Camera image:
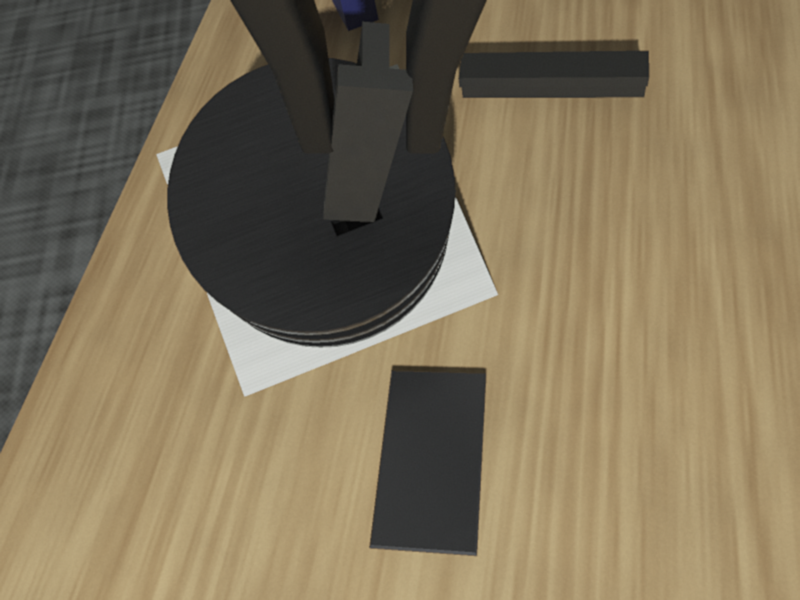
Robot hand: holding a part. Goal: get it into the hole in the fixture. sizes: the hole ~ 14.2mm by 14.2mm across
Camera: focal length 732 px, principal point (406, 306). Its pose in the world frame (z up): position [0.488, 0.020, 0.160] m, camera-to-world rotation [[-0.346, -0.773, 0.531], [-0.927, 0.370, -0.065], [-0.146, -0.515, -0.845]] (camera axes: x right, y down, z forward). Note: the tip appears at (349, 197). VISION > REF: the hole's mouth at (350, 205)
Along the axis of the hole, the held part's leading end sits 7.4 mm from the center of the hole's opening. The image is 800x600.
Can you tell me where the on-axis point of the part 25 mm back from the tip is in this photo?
(356, 156)
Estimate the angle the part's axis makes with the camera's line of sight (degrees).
23
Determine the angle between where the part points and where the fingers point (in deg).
11
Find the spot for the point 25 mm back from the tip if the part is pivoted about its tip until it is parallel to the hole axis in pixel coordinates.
(341, 163)
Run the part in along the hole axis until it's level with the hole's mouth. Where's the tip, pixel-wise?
(351, 205)
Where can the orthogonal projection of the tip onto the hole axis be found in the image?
(348, 196)
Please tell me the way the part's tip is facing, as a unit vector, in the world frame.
[0.37, 0.16, -0.91]
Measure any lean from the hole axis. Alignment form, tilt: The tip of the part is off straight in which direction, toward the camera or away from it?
The tip is off straight by 2° toward the camera.
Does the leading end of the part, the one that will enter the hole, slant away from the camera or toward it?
toward
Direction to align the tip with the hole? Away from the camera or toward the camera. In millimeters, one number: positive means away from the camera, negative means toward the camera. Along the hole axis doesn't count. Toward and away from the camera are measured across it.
0
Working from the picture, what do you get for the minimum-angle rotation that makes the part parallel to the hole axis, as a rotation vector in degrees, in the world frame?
[-9, 0, -4]
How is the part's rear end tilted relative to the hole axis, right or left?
Right
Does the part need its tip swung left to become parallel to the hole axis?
No
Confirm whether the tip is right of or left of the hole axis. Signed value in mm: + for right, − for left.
0
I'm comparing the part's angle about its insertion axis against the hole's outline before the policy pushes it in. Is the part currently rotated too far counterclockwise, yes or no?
No.
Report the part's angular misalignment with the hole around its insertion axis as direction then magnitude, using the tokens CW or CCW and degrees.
CW 22
